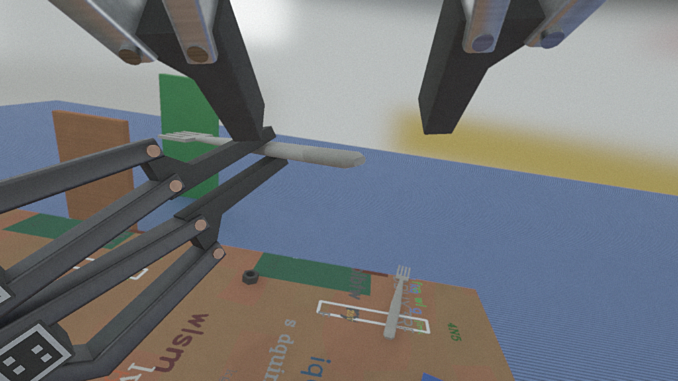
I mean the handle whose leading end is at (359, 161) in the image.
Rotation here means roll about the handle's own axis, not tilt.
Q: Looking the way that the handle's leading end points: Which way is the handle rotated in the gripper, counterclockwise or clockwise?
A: Counterclockwise
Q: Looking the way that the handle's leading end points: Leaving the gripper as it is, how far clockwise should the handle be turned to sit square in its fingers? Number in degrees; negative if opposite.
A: +18
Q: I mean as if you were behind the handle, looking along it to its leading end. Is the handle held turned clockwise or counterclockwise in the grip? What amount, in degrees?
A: Counterclockwise, 18 degrees
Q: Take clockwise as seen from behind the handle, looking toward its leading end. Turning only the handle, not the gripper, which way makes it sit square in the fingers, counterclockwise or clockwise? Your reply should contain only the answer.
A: Clockwise
